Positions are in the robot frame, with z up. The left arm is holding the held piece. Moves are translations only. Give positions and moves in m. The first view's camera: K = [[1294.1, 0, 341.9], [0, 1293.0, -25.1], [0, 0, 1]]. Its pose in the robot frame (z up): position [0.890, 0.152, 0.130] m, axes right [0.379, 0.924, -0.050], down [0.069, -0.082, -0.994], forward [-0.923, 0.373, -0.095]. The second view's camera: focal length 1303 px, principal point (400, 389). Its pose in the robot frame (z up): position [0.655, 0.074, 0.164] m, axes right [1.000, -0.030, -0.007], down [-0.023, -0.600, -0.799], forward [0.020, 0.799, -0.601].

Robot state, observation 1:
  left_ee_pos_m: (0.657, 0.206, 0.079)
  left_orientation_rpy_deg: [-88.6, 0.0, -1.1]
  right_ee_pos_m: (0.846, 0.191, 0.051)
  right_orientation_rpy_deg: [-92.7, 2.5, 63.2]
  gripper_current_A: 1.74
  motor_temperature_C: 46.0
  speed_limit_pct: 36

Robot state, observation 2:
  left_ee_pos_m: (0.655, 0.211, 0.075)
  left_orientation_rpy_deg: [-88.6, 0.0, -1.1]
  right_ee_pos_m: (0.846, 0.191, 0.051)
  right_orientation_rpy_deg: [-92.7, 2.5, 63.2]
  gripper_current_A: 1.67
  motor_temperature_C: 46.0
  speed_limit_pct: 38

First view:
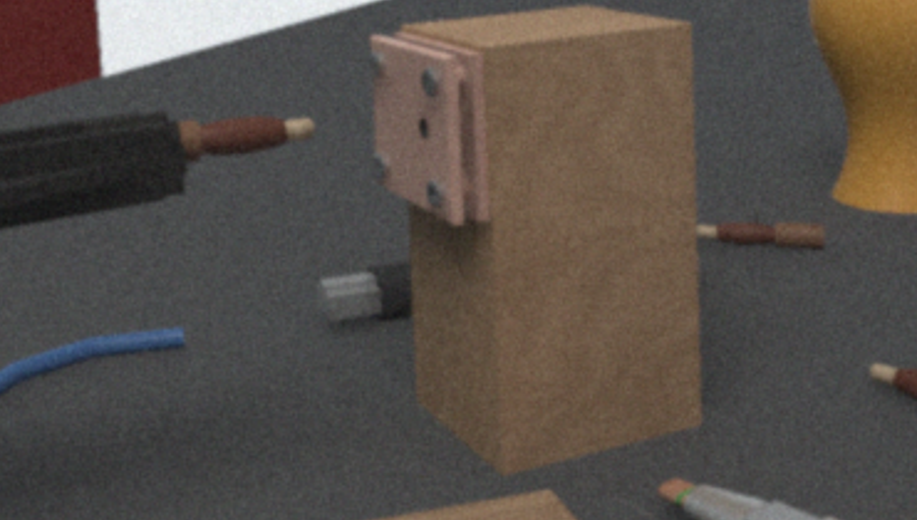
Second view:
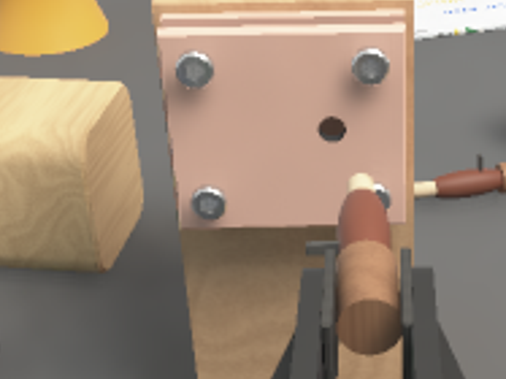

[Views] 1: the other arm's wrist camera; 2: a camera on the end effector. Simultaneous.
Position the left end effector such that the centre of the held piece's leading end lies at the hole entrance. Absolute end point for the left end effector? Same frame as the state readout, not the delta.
(0.650, 0.238, 0.071)

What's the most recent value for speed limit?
38%

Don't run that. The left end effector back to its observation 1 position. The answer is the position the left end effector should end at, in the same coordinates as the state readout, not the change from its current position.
(0.657, 0.206, 0.079)
